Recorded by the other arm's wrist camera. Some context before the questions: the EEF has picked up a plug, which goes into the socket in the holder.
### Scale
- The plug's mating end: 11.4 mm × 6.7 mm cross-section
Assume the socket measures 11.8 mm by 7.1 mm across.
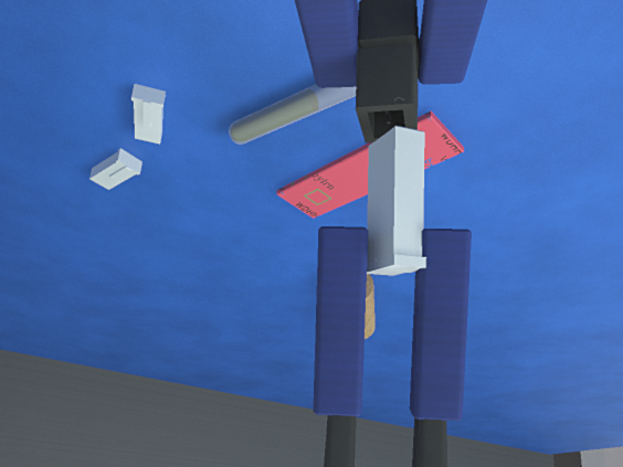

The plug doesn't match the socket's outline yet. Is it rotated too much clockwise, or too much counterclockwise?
It's rotated too much clockwise.
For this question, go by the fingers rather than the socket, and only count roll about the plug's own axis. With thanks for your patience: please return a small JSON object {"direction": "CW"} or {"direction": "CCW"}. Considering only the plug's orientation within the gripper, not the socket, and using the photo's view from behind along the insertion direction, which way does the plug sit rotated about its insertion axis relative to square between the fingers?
{"direction": "CW"}
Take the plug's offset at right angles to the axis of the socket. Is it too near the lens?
Yes
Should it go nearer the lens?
No
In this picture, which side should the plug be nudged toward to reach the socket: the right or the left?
It should be nudged toward the left.
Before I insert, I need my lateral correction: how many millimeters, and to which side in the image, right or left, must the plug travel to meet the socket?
1.7 mm, left
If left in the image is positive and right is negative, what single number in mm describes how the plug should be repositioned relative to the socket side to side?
+1.7 mm
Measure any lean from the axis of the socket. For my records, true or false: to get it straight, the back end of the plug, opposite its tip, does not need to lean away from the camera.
True
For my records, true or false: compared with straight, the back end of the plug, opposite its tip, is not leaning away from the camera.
False
